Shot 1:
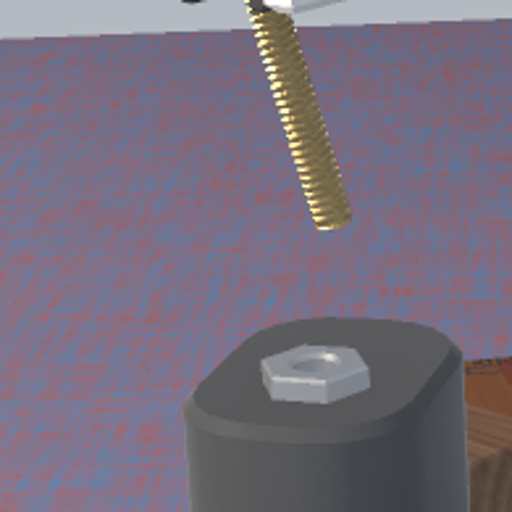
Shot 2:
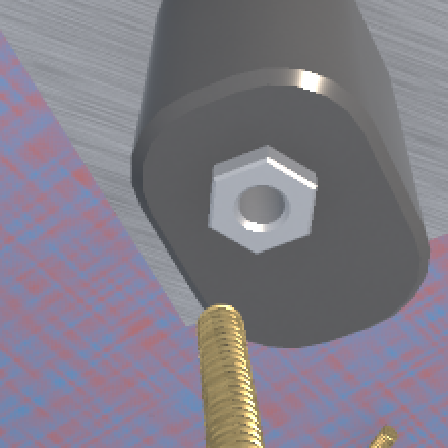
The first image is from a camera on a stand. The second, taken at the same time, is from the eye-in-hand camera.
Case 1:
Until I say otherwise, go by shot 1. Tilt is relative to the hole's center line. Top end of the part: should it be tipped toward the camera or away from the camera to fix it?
away

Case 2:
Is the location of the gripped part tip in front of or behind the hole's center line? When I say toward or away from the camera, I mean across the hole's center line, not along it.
In front

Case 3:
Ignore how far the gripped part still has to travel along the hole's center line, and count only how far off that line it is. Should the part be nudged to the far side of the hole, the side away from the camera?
Yes

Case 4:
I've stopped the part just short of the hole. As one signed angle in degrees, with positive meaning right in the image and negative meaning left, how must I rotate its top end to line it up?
13.1°
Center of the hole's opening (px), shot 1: (314, 362)
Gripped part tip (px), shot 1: (334, 222)
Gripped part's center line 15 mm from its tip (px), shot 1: (299, 109)
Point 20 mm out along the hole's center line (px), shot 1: (305, 205)
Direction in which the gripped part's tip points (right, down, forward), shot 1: [0.29, 0.92, 0.27]
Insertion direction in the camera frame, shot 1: [0.06, 0.98, 0.19]
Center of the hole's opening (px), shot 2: (261, 208)
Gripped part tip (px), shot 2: (219, 324)
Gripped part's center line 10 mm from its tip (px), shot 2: (227, 381)
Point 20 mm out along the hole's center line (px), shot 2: (263, 332)
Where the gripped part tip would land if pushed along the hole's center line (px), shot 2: (224, 211)
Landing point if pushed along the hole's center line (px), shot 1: (342, 368)
